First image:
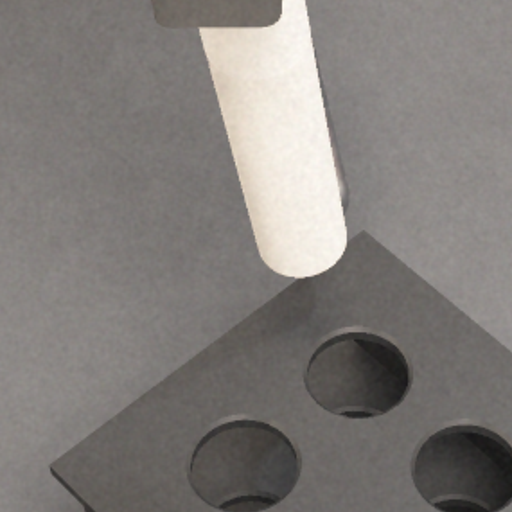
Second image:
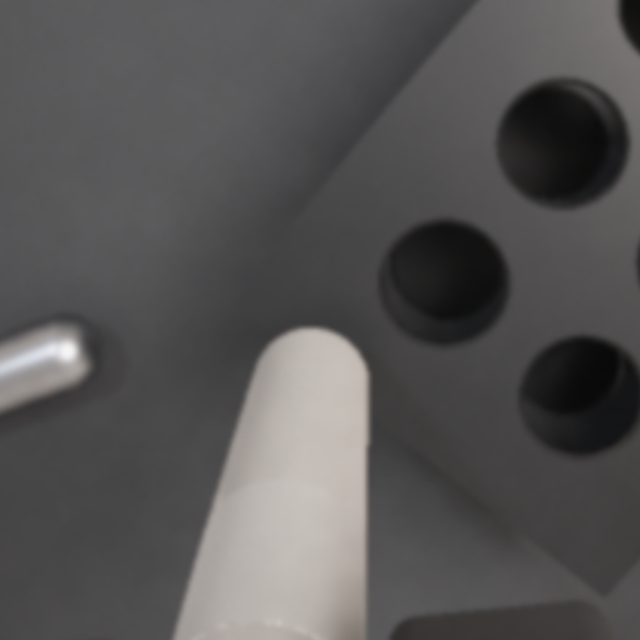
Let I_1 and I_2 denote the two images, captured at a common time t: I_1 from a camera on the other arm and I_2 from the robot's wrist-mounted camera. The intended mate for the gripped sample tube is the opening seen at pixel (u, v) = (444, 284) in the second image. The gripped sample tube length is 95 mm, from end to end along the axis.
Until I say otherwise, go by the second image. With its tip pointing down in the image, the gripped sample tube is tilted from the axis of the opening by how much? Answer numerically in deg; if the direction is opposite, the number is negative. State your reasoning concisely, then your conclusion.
Tip at [311, 381]
50 mm back along its center line: [281, 570]
If it were straight, that would be at [231, 510]
The difference has a component of 62.4 px down in the image
At about 11.68 px/mm, that's 62.4 / 11.68 = 5.3 mm
Its back end leans asin(5.3 / 50) = 6° that way, so its tip points up in the image
Answer: -6
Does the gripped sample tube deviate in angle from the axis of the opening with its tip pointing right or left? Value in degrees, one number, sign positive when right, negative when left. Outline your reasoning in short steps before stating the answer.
Tip at [311, 381]
50 mm back along its center line: [281, 570]
If it were straight, that would be at [231, 510]
The difference has a component of 44.1 px right
At about 12.05 px/mm, that's 44.1 / 12.05 = 3.7 mm
Its back end leans asin(3.7 / 50) = 4° that way, so its tip points left
Answer: -4
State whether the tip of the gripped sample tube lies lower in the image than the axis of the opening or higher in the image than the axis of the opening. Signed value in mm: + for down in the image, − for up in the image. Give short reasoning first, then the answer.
Tip at [311, 381], opening at [444, 284]
Gap along the axis ≈ 9.9 mm
Pushed straight in, it lands at [321, 365]
Its miss has a component of 79.3 px down in the image
Scale that way ≈ 7.72 px/mm
Offset = 79.3 / 7.72 = 10.3 mm
Answer: +10.3
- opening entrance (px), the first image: [358, 371]
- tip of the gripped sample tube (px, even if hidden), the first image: [303, 243]
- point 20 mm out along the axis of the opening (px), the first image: [360, 295]
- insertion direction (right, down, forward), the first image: [-0.05, 0.56, 0.83]
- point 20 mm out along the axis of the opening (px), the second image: [440, 306]
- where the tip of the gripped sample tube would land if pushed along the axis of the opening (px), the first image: [303, 281]
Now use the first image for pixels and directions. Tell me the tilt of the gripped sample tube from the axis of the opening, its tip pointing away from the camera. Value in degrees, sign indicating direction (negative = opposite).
+4
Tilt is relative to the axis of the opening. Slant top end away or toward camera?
away
